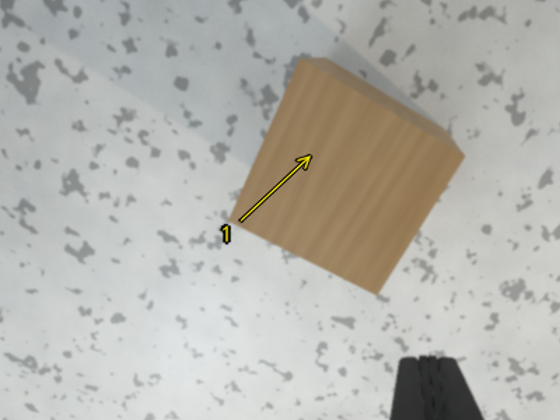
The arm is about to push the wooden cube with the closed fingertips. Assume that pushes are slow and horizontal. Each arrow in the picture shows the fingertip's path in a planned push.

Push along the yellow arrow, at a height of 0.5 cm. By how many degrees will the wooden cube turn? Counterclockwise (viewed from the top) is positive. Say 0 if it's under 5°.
-30
